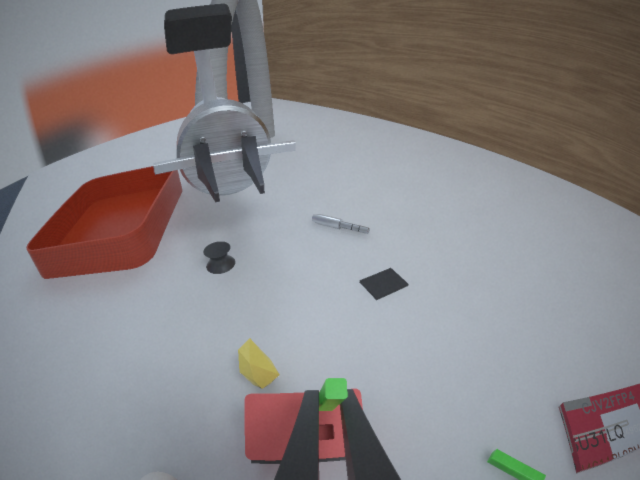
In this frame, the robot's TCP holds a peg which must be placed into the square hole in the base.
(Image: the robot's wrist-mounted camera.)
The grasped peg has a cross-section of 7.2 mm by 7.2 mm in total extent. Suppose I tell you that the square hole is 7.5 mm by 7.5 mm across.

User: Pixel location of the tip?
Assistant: (325, 403)
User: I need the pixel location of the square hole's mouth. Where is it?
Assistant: (325, 432)
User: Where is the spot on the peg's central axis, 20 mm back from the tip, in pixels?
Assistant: (330, 395)
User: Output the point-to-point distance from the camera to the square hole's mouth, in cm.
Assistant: 15.3 cm
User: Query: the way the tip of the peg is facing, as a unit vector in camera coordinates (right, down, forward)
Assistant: [-0.08, 0.60, 0.79]
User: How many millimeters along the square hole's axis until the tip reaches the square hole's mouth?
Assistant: Hard to tell when looking along the axis: about 0 to 13 mm. A look from the side would help.
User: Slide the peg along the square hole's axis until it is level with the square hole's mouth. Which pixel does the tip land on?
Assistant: (325, 405)
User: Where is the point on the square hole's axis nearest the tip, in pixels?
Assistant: (326, 431)
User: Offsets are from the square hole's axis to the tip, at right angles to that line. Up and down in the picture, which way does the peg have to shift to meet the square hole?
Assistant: Down
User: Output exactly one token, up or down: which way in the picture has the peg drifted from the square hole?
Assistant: up
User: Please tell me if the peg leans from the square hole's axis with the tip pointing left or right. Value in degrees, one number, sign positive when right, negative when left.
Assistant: -6
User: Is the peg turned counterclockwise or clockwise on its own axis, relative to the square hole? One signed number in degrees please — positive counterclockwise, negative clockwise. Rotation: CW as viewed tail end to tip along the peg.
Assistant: -3
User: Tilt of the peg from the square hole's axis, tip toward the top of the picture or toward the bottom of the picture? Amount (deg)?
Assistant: 0 deg
